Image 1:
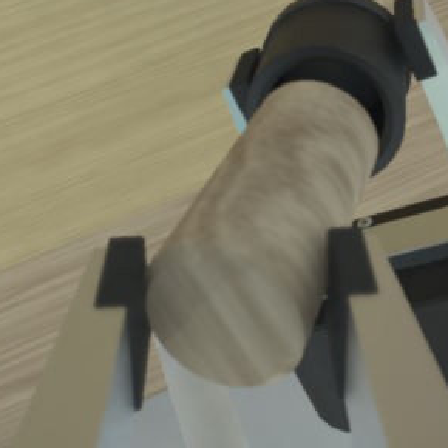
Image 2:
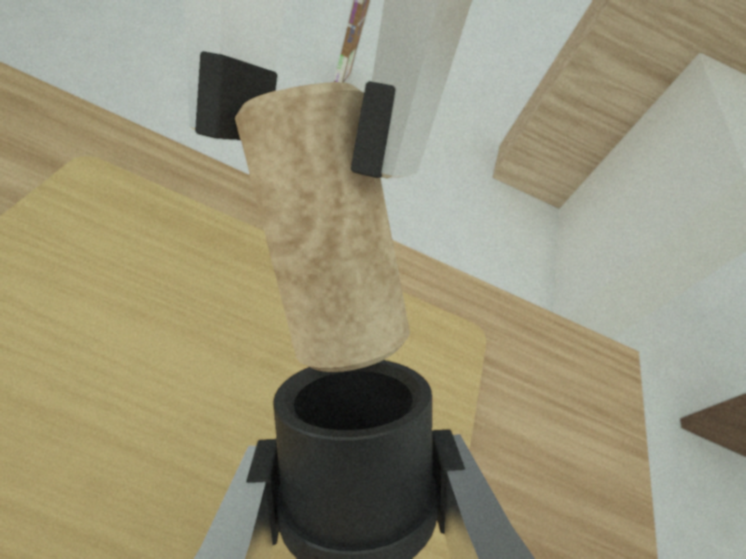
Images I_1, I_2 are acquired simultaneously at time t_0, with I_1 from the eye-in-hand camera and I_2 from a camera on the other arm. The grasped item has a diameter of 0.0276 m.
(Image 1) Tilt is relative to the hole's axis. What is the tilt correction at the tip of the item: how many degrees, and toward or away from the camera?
3° away from the camera
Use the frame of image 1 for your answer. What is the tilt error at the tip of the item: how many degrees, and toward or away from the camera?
3° toward the camera
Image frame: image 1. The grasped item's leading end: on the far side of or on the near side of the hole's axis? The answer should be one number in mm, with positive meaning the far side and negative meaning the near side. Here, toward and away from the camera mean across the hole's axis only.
-2.2
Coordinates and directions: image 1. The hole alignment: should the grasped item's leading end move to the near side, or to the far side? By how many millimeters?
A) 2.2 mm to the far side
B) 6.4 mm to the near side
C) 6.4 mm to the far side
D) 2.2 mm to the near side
A
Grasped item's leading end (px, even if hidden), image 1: [318, 132]
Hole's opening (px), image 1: [323, 119]
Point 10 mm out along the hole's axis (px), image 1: [319, 141]
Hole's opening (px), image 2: [353, 390]
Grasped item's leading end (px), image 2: [354, 348]
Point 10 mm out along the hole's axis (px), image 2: [351, 352]
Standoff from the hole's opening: 10.0 mm
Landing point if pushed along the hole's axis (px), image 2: [356, 386]
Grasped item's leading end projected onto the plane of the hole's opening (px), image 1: [323, 110]
